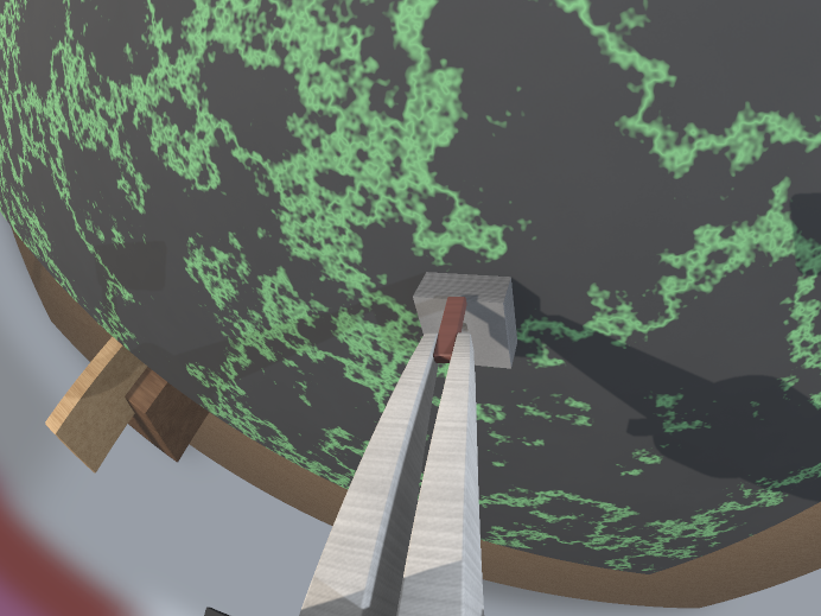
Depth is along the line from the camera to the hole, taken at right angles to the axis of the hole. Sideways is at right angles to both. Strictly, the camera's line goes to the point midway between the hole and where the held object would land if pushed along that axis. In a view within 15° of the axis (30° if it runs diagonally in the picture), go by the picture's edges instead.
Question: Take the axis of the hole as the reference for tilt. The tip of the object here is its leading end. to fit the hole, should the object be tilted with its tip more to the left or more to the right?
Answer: right

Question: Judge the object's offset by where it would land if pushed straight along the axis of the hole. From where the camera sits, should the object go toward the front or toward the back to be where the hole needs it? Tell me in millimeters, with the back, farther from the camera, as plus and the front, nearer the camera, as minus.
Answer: +15.1 mm

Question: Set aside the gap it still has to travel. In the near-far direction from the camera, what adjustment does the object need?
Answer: Move it farther from the camera.

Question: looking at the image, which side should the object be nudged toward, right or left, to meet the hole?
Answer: right
